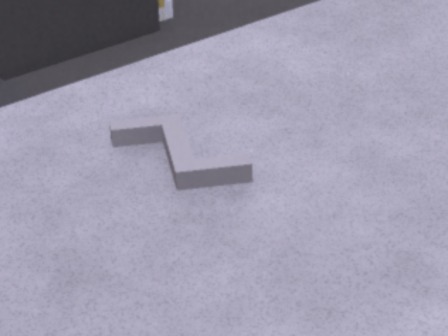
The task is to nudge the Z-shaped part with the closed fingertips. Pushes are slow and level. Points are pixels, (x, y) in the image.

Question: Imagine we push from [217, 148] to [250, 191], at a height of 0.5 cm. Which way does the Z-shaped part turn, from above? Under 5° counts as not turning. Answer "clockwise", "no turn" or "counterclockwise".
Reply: clockwise
